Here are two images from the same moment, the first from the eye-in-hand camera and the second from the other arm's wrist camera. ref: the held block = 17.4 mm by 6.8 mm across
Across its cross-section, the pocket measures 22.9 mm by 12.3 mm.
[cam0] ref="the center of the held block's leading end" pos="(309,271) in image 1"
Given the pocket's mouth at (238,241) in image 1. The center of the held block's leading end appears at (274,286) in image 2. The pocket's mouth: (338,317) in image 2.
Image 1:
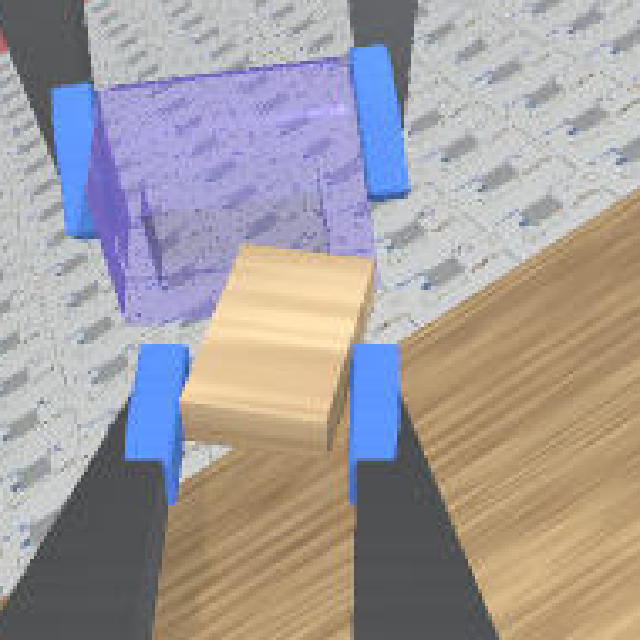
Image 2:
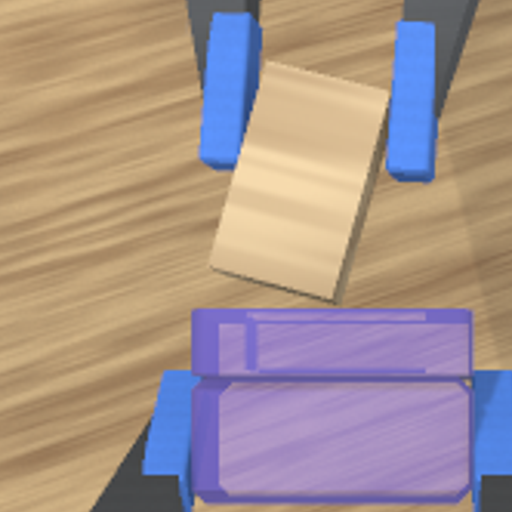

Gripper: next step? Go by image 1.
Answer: Tilt the held block's back end 15 degrees right and 3 degrees closer to the camera, pivoting on its leading end. Roll it 6 degrees counterclockwise, as seen from its back end. Move the held block 9.1 mm left. Then push it straight in.

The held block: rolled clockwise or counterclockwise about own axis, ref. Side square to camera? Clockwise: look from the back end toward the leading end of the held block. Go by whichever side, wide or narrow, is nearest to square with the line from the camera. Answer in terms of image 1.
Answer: counterclockwise
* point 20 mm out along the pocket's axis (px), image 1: (239,343)
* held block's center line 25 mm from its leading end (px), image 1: (261,408)
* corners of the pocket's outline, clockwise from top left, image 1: (140,215), (318,192), (331,266), (160,289)
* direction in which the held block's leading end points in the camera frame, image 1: [0.17, -0.70, 0.70]
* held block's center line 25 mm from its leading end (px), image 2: (325,109)
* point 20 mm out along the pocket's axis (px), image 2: (339,166)
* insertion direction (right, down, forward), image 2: [0.00, 1.00, -0.03]
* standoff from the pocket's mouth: 4.4 mm
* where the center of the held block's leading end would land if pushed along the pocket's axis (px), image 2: (274,319)
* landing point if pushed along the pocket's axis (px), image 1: (307,250)
